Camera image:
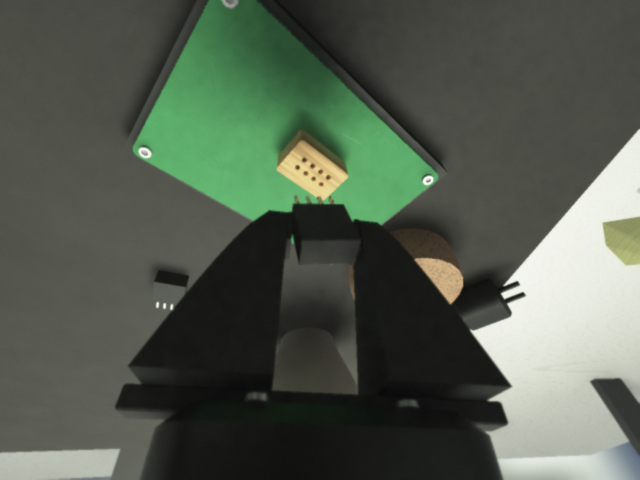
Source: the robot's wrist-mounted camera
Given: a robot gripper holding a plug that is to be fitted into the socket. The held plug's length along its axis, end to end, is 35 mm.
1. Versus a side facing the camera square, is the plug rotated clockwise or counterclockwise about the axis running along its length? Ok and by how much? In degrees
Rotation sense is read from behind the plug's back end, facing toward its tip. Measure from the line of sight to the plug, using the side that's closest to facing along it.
clockwise, 24 deg

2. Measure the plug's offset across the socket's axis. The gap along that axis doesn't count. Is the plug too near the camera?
No

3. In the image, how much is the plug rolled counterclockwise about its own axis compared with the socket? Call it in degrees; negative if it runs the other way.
33

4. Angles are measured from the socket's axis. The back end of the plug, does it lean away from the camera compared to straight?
No

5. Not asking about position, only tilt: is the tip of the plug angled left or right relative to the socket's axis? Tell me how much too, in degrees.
left, 8 deg

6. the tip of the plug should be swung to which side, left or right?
right

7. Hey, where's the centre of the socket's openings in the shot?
(313, 172)

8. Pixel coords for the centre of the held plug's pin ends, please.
(312, 202)

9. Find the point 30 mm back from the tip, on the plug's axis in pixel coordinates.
(327, 244)

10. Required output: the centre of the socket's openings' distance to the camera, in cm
15.8 cm

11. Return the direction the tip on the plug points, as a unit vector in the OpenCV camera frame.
[-0.20, -0.60, 0.78]

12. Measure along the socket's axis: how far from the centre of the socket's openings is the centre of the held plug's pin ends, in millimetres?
22 mm

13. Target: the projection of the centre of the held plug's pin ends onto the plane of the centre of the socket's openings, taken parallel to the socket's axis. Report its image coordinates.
(310, 175)

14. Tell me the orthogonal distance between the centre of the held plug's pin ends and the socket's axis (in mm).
2 mm
